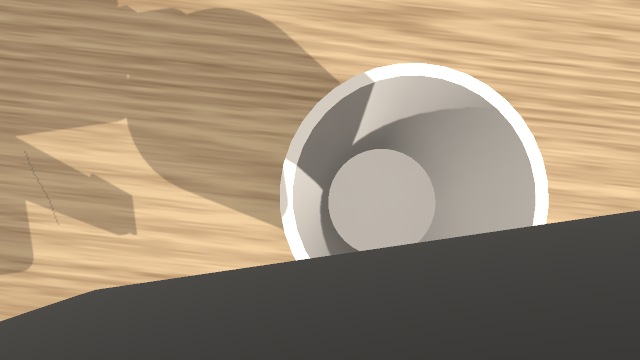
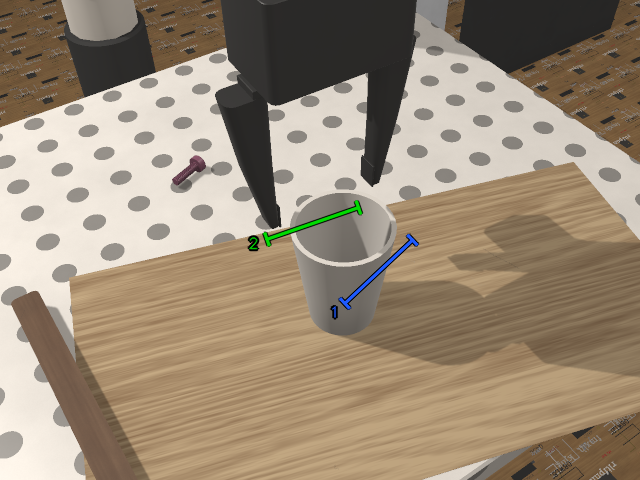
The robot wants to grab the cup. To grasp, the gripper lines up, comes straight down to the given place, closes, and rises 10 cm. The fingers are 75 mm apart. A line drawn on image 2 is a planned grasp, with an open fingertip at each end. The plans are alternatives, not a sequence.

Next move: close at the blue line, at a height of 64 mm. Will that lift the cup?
No.

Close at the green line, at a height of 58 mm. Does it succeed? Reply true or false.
false
